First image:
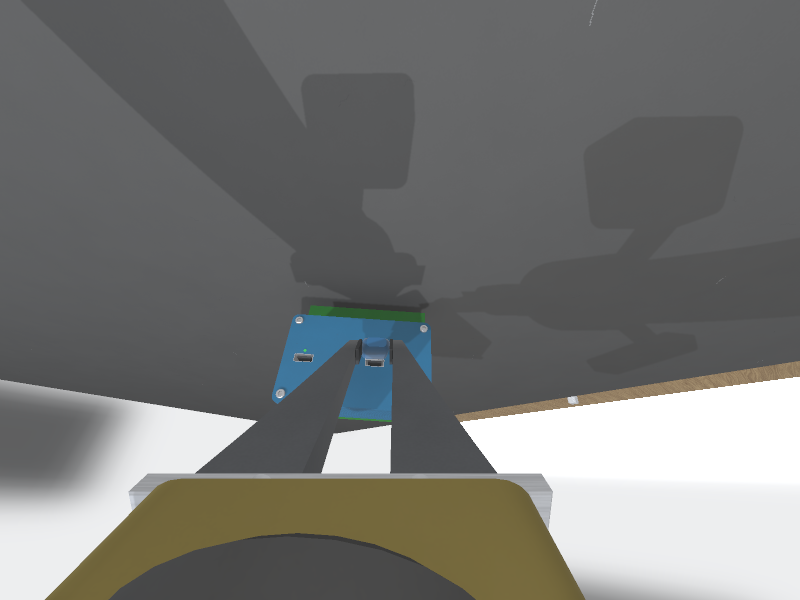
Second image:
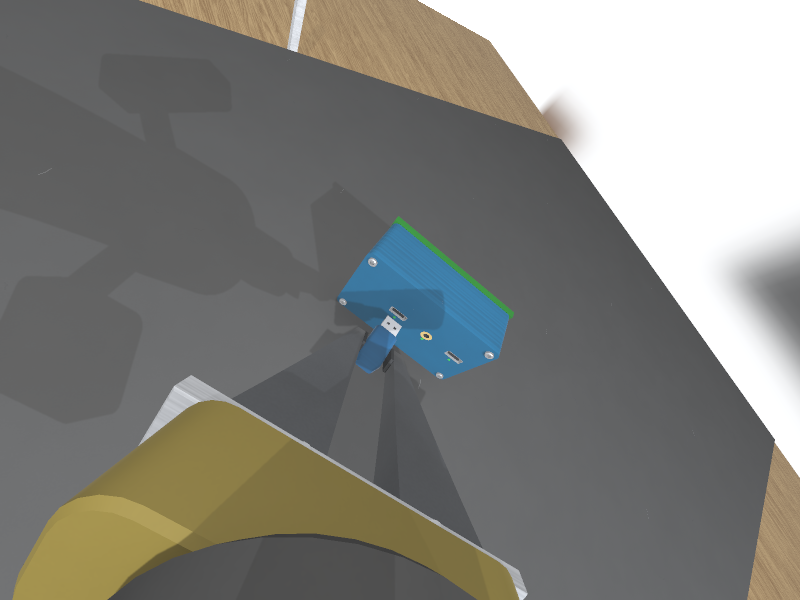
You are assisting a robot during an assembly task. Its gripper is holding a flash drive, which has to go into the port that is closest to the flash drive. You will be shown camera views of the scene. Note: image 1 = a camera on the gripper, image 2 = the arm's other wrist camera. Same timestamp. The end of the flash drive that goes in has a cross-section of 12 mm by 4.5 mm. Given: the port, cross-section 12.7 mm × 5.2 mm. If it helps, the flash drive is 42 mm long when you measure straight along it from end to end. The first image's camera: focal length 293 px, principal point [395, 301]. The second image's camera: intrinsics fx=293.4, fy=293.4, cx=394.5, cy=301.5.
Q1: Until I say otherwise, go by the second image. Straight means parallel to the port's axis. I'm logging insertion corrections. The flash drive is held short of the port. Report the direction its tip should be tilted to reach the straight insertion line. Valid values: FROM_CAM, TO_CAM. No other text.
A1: TO_CAM
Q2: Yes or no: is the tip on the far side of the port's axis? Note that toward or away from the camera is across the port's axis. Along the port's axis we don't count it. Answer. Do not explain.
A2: yes
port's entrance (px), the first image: [374, 362]
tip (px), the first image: [373, 357]
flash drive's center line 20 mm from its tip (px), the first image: [375, 350]
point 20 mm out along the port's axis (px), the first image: [374, 351]
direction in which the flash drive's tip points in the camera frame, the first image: [-0.10, 0.37, 0.92]
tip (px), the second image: [393, 322]
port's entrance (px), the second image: [398, 313]
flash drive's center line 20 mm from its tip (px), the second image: [380, 341]
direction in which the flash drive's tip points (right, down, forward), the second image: [0.39, -0.53, 0.75]
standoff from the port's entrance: 7.3 mm
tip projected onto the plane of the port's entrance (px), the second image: [397, 315]
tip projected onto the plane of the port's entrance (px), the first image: [374, 360]
